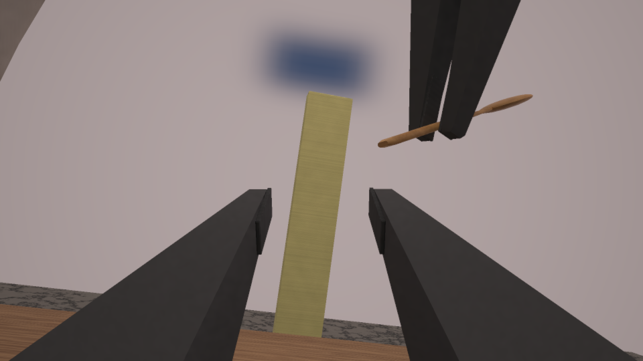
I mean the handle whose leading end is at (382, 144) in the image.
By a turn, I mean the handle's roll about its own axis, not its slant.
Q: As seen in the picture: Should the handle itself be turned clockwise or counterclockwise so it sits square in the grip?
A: clockwise
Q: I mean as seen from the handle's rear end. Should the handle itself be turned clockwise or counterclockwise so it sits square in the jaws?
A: counterclockwise
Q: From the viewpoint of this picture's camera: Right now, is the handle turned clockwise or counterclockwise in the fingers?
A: counterclockwise
